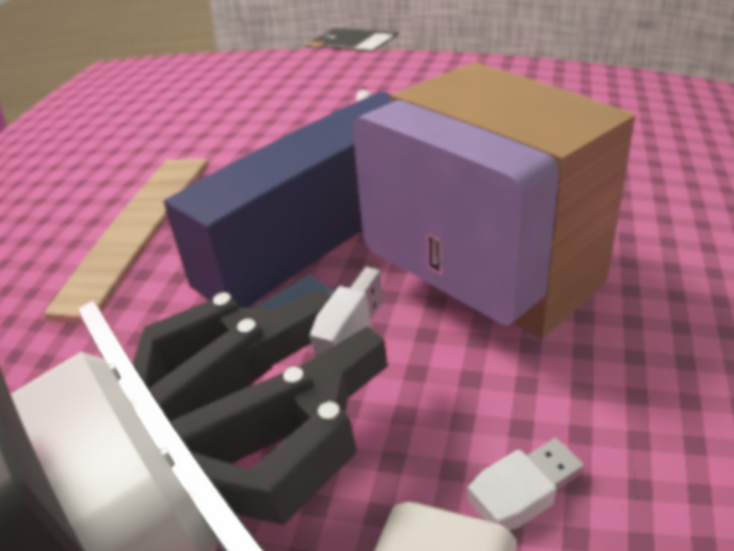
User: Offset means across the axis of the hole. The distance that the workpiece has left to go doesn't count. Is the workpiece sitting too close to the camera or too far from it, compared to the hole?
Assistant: Too close

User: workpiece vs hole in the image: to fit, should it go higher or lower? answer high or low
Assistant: low

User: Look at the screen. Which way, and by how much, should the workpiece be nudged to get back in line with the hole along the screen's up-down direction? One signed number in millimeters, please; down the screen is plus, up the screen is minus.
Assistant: +2.4 mm

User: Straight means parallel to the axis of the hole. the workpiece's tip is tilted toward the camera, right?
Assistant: no

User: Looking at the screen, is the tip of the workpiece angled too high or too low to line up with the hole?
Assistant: Too high

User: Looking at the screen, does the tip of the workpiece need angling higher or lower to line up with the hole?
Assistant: Lower
